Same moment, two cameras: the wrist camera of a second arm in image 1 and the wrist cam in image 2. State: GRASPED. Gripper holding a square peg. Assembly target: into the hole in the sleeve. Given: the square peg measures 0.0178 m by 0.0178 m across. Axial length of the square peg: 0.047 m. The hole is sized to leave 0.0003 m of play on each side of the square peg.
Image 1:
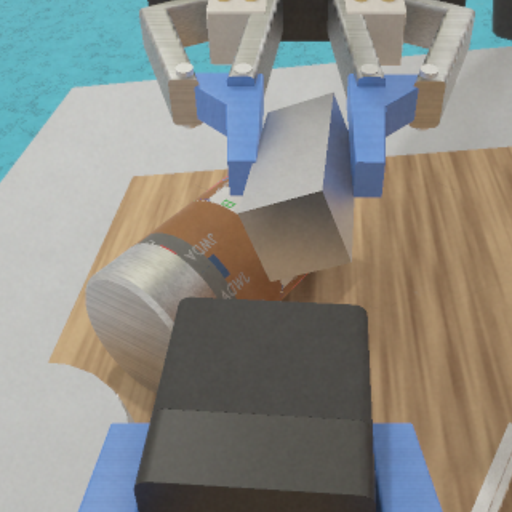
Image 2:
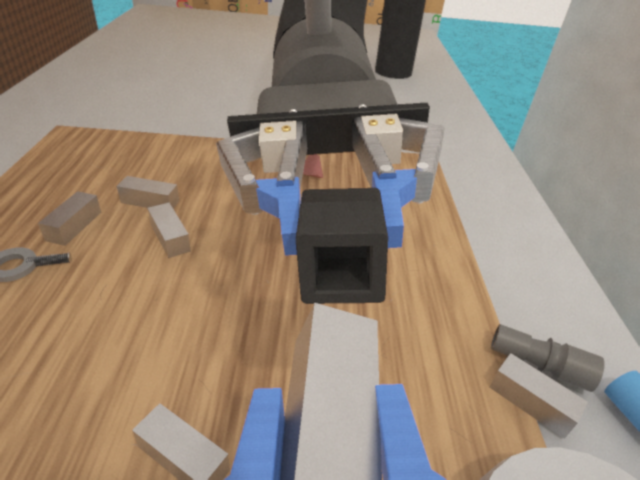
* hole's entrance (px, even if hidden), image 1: (273, 361)
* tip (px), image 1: (295, 238)
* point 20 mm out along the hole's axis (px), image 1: (280, 277)
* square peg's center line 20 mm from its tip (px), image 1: (303, 186)
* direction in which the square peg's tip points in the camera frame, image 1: [-0.12, 0.48, -0.87]
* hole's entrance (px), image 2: (342, 270)
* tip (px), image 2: (334, 331)
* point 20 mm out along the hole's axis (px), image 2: (342, 311)
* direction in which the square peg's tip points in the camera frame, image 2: [0.07, -0.64, 0.77]
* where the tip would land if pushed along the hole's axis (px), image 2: (335, 267)
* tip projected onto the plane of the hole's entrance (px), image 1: (286, 356)

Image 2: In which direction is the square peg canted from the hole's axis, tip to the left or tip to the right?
right

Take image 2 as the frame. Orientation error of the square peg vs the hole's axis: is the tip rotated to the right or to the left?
right

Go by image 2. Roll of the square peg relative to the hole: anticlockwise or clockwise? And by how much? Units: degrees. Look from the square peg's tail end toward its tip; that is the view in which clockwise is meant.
21° clockwise

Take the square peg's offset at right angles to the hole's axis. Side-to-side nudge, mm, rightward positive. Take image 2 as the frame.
2.3 mm

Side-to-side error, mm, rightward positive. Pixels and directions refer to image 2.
-2.3 mm

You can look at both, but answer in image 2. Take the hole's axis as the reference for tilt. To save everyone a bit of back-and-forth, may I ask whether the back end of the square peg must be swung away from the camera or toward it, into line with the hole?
Toward

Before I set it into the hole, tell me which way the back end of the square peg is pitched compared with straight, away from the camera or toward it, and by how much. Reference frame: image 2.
Away from the camera by 6°

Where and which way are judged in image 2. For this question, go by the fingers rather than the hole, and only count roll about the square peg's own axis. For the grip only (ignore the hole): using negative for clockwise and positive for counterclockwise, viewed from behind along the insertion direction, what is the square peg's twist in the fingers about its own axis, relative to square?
-21°

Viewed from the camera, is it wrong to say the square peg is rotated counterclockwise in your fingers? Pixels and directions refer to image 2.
Yes

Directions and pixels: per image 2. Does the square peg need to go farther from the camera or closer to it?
Farther from the camera, by 1.4 mm.

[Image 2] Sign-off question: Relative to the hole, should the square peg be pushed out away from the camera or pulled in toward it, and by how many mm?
Out away from the camera, 1.4 mm

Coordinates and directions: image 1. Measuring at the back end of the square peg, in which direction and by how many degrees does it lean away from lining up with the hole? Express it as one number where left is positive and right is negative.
-3°
